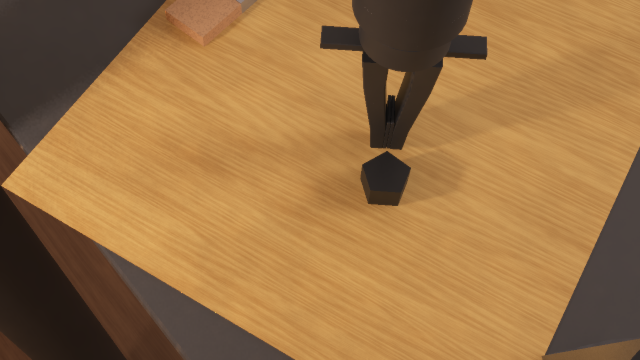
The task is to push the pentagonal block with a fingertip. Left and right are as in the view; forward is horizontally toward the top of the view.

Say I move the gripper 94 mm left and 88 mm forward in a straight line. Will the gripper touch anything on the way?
No.
